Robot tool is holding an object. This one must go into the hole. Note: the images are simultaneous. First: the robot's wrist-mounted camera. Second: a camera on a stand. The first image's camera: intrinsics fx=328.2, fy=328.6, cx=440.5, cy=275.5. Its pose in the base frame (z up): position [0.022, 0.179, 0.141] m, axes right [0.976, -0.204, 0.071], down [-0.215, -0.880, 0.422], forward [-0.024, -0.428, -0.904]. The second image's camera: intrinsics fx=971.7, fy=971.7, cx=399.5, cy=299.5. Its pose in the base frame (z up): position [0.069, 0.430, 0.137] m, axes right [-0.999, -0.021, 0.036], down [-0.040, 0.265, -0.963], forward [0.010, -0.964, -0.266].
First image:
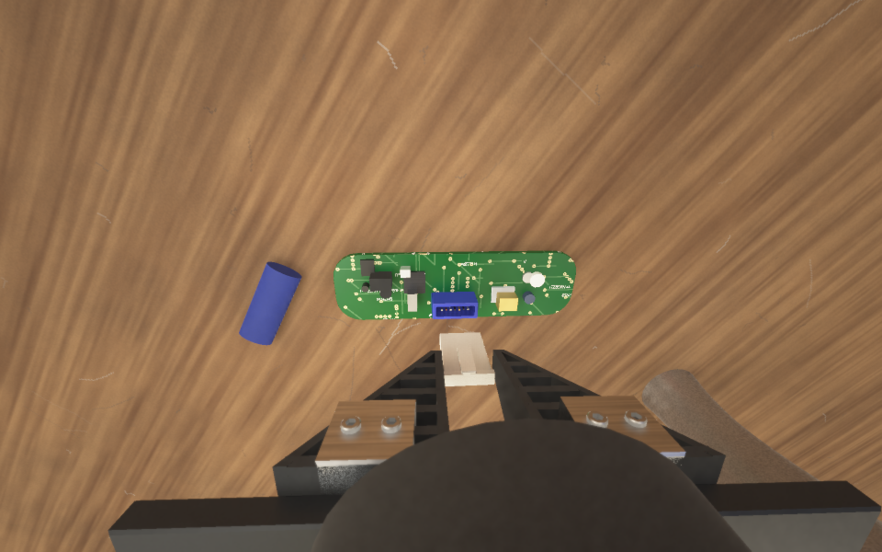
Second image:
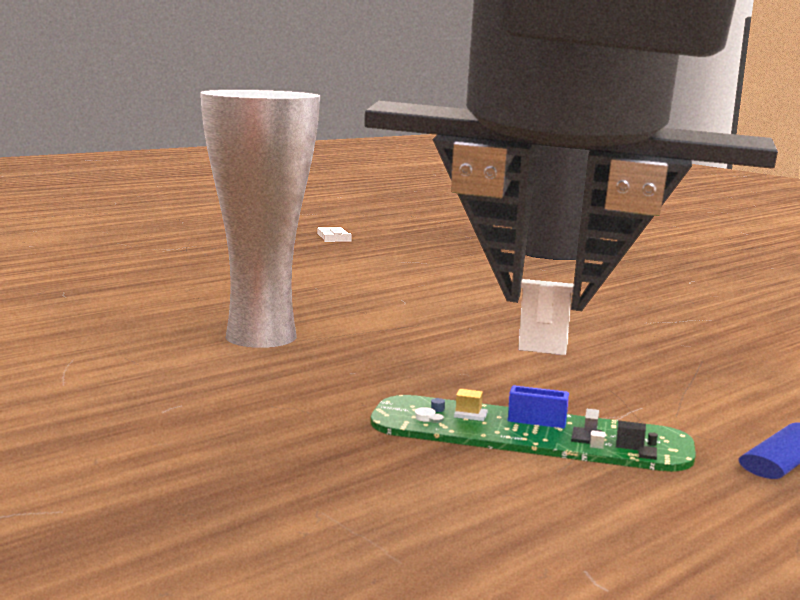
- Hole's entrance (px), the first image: (455, 311)
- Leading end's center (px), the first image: (459, 337)
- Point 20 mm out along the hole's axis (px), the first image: (461, 337)
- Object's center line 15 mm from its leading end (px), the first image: (464, 360)
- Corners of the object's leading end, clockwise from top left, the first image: (439, 333), (480, 331), (479, 340), (439, 342)
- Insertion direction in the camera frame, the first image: [-0.07, -0.42, 0.90]
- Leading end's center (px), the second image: (542, 351)
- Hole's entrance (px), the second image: (539, 392)
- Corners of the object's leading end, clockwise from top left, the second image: (519, 346), (566, 351), (565, 355), (518, 350)
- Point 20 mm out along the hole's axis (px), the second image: (543, 339)
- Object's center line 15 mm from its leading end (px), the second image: (545, 311)
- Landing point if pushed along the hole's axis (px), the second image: (539, 388)
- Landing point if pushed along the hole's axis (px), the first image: (455, 318)

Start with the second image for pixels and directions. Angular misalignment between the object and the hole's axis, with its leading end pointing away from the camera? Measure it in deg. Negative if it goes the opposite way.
0

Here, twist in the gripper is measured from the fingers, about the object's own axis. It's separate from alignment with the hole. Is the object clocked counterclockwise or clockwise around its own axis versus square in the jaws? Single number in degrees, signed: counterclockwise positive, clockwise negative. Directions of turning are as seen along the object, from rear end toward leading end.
0

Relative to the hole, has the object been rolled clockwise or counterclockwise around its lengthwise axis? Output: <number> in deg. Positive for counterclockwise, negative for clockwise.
0

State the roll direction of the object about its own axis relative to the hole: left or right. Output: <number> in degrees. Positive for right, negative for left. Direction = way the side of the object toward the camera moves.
0

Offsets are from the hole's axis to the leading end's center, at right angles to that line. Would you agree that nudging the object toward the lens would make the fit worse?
No

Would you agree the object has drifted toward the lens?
No

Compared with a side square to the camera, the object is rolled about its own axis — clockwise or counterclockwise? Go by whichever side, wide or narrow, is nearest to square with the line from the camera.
Clockwise
